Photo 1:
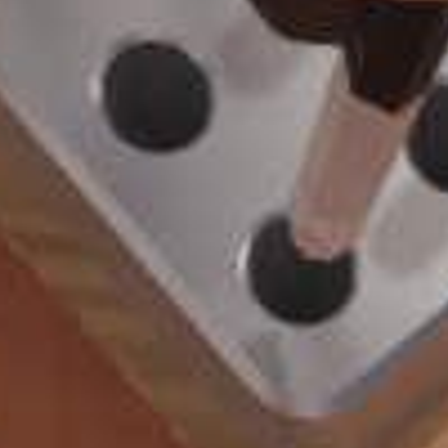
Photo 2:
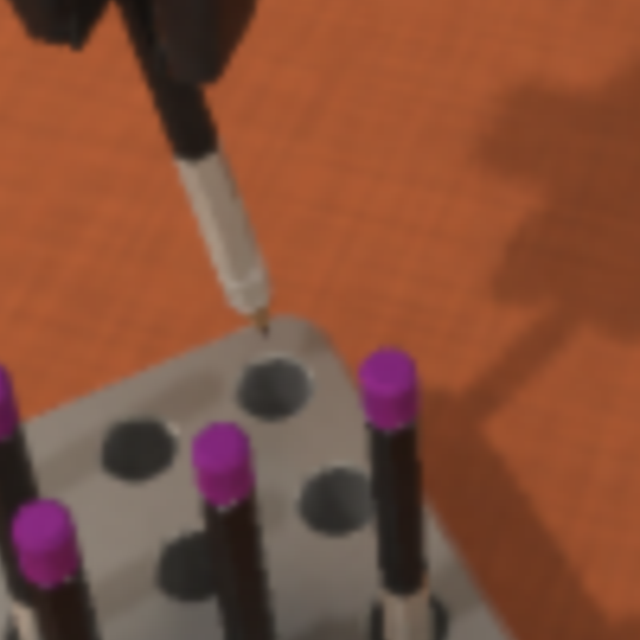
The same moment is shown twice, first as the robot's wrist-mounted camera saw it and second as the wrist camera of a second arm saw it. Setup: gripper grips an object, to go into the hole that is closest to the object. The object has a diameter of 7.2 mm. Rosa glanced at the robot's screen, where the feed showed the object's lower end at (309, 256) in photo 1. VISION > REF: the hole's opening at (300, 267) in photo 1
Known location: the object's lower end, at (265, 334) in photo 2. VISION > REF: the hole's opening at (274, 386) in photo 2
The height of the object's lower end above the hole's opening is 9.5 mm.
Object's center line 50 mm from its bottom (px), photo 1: (410, 7)
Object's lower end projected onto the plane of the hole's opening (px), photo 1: (312, 290)

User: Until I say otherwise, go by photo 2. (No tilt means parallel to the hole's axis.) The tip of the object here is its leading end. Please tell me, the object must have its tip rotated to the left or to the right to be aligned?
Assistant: To the left.

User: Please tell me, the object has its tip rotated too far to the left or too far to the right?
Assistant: Too far to the right.
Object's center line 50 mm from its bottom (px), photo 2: (179, 98)

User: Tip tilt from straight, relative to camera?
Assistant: 4° toward the camera.

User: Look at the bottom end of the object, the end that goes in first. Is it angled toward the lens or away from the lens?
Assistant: toward
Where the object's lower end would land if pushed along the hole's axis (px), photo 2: (270, 373)

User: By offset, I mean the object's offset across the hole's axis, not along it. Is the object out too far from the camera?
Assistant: Yes
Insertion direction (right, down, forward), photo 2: [0.05, 0.79, 0.61]

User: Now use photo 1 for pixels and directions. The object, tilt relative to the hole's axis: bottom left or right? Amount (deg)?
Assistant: Left, 10°

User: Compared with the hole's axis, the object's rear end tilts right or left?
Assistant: Right

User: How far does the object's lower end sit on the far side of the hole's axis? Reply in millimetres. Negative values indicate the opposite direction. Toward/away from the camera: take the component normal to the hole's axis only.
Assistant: -2

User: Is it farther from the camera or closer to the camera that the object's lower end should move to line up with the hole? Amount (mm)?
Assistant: Farther, 2 mm
